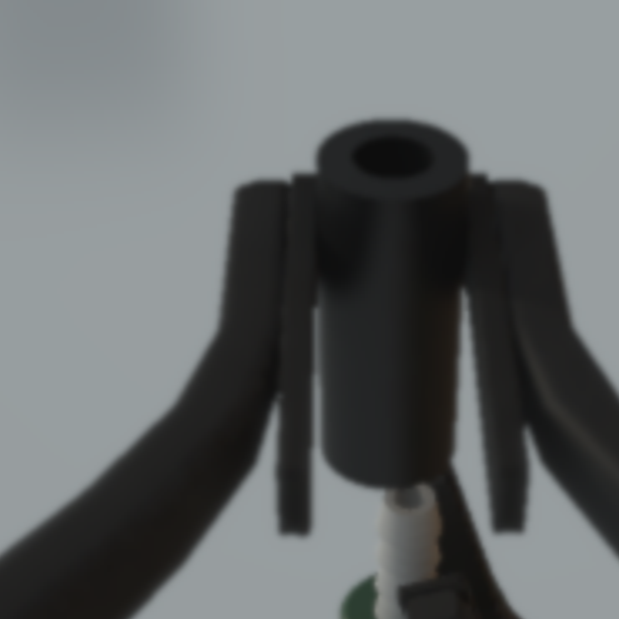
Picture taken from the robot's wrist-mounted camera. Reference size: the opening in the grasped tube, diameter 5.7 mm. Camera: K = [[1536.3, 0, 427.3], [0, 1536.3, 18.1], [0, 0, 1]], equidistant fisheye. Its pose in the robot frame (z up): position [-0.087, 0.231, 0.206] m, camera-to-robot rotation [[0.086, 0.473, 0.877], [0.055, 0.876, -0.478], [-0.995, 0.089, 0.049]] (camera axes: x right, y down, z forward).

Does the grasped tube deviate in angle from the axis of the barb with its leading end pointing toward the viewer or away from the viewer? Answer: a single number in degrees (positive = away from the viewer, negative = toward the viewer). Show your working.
If it were straight, the grasped tube would be seen about 48° from end-on
It's seen about 48° from end-on
Its rear end leans 48 - 48 = 0°
Answer: 0
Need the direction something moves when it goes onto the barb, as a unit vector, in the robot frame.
[0.81, 0.57, 0.13]
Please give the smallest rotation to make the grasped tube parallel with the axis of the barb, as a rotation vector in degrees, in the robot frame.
[0, 0, 0]
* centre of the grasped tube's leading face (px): (388, 446)
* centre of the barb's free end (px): (409, 498)
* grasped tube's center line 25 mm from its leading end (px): (392, 176)
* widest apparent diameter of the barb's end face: 51 px
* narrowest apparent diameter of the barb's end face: 35 px
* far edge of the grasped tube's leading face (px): (389, 402)
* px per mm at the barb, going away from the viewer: 8.7
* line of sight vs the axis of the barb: 46°
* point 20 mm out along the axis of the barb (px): (414, 299)
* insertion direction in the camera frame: [-0.03, 0.90, 0.44]
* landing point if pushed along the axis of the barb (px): (387, 495)
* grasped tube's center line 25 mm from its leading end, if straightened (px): (392, 176)
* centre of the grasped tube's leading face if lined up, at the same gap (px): (410, 449)
